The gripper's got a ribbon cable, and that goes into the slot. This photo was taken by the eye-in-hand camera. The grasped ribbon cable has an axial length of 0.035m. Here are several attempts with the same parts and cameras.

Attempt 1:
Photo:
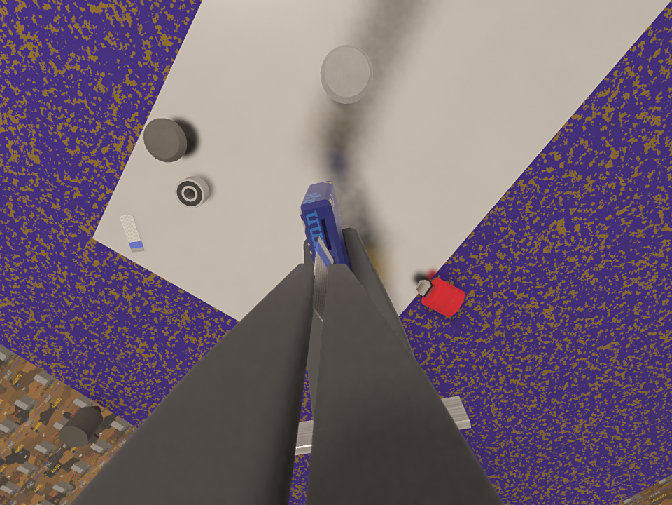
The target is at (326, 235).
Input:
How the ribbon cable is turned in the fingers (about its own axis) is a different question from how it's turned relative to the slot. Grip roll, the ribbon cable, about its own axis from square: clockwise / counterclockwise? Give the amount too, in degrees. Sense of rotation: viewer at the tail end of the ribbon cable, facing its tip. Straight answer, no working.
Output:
25.2° counterclockwise
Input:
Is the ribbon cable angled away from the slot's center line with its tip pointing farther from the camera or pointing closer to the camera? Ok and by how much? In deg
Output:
15.0° closer
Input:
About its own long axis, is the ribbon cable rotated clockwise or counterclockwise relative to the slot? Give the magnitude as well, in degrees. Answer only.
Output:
12.3° counterclockwise
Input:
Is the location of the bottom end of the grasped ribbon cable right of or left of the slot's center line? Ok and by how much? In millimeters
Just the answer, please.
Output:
0 mm

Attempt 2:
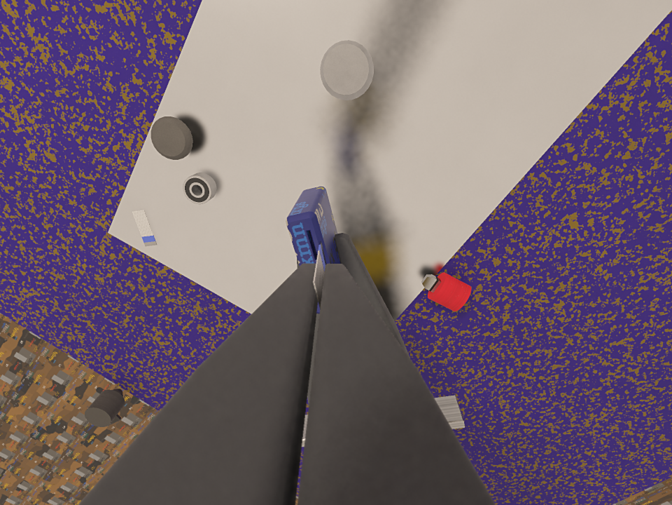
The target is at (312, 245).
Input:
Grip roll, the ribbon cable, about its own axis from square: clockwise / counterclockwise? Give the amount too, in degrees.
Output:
11.7° counterclockwise
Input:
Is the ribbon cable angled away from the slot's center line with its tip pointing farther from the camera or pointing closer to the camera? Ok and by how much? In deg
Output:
3.6° farther
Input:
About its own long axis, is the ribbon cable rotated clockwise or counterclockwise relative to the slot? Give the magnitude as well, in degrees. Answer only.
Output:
2.1° clockwise
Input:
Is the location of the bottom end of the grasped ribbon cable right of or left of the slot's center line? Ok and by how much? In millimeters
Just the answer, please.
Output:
5 mm right

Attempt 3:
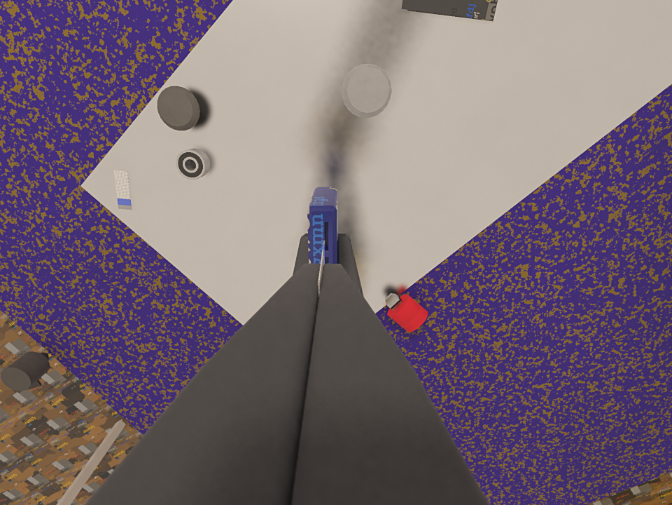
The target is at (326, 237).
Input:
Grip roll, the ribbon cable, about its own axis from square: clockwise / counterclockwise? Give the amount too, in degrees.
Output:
0.0°
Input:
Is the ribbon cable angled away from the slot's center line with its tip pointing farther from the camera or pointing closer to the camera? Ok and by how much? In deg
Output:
0.0°
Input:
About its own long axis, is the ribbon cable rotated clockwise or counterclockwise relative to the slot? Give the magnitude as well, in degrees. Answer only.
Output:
0.0°
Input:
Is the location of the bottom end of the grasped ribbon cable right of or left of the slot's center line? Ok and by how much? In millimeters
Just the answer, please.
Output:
0 mm

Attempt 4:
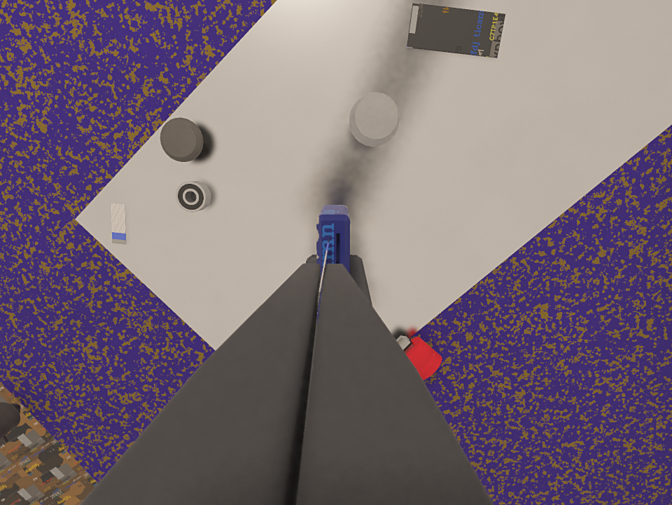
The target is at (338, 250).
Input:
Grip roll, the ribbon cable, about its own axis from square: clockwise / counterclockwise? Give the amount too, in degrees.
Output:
8.0° clockwise
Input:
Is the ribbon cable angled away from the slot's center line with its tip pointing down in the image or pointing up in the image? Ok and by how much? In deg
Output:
15.2° up
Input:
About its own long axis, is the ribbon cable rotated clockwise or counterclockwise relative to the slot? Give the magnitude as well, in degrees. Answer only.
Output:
8.4° clockwise
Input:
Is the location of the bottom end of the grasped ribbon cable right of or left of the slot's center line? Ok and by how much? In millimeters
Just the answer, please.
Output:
4 mm left

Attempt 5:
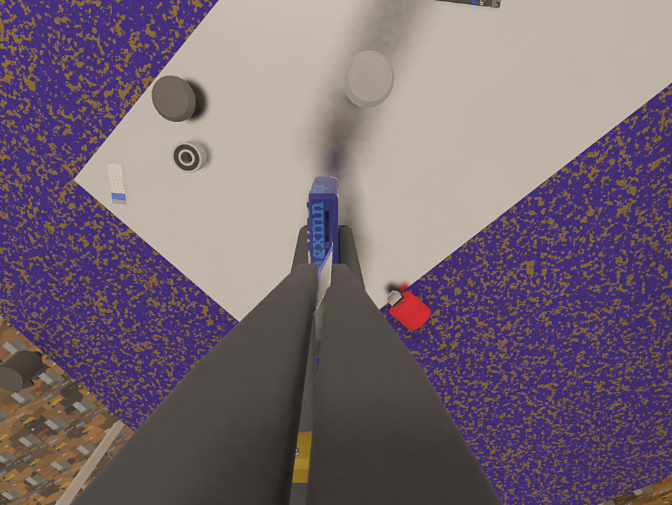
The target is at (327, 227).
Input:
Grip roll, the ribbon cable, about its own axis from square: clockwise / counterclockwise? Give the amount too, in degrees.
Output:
25.8° clockwise
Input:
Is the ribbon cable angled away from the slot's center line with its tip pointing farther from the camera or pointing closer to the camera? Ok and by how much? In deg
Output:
0.0°
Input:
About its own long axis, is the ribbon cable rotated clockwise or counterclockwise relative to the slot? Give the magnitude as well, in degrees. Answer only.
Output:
25.8° clockwise

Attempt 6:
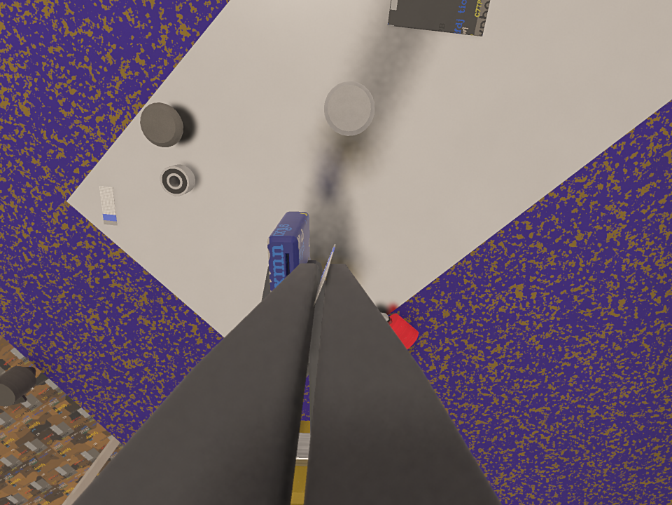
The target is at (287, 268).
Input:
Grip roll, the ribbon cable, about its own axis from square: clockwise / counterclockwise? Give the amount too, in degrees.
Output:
21.2° clockwise
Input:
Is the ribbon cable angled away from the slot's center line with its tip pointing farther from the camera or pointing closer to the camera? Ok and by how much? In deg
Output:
2.9° farther
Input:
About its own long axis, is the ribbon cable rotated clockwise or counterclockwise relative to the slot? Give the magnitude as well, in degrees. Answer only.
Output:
21.0° clockwise
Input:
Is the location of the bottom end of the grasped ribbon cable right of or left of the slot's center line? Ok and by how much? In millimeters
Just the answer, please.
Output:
15 mm right

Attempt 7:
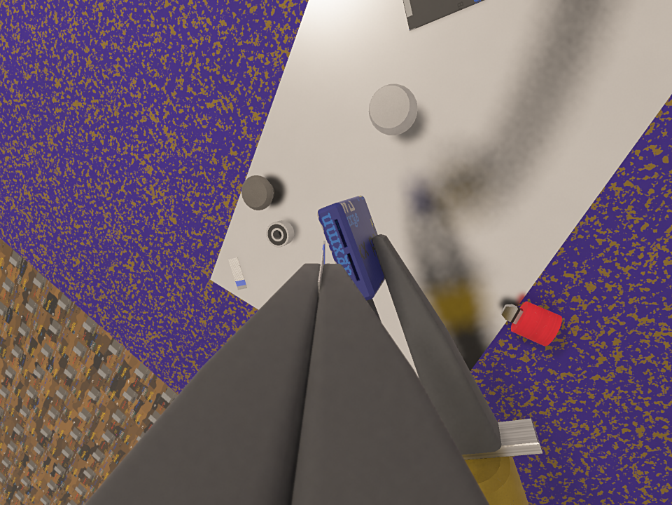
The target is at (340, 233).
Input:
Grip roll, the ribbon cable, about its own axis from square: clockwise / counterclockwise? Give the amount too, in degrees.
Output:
0.0°
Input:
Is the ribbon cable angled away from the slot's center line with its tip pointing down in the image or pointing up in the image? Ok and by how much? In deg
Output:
7.5° up
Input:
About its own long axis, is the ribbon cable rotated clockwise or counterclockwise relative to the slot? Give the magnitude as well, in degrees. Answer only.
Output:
23.0° clockwise
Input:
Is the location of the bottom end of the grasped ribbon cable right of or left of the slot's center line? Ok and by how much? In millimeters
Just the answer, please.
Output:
2 mm right
